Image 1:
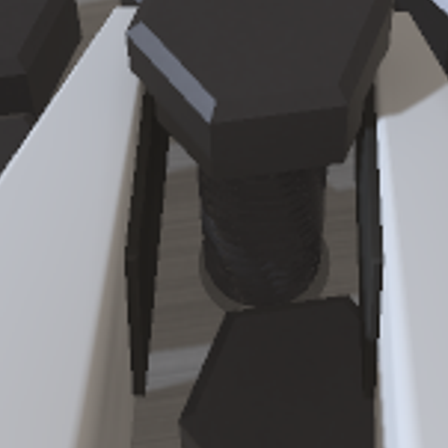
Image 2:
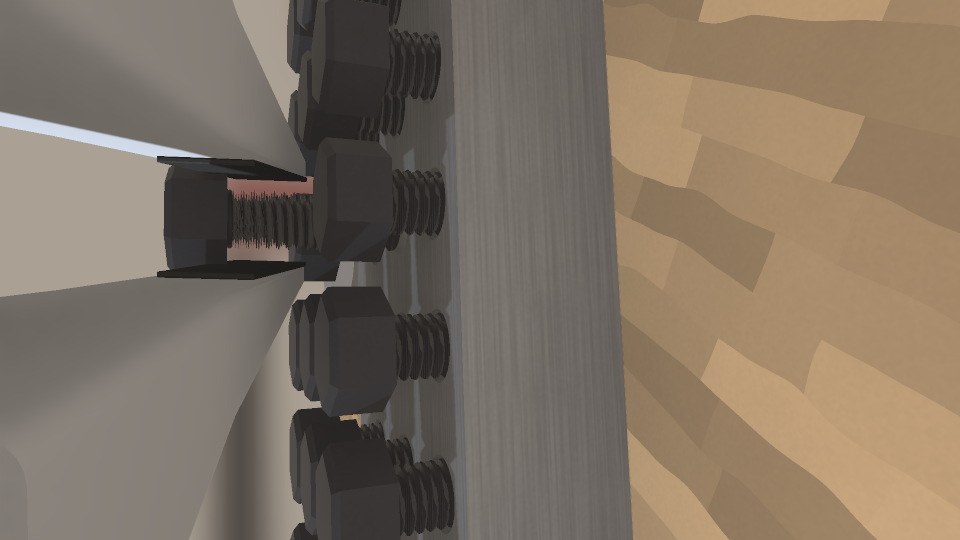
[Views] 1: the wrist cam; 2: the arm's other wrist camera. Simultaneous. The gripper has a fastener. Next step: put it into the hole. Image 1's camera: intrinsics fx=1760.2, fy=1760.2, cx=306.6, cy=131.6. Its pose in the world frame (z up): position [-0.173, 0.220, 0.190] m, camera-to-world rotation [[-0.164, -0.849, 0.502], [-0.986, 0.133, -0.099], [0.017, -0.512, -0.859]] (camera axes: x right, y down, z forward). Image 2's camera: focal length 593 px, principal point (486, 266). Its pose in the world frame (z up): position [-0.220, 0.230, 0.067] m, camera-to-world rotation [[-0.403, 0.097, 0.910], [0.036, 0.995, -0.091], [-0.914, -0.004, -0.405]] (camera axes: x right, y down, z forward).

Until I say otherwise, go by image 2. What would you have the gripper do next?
It's lined up and straight, so slide it straight in.
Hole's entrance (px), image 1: (264, 262)
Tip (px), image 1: (263, 257)
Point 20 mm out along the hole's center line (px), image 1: (263, 164)
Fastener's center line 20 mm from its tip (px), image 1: (262, 157)
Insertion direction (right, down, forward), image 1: [-0.02, 0.51, 0.86]
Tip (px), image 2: (394, 224)
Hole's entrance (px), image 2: (399, 224)
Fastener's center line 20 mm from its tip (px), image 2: (298, 221)
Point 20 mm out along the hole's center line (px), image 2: (304, 221)
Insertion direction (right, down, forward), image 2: [0.91, 0.00, 0.40]
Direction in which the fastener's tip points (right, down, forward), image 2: [0.91, 0.00, 0.40]
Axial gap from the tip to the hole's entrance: 0.12 cm
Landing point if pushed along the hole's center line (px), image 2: (399, 224)
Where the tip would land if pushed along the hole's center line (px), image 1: (263, 262)
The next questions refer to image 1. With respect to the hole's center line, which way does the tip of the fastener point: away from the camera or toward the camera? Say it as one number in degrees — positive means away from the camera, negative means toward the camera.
-0.1
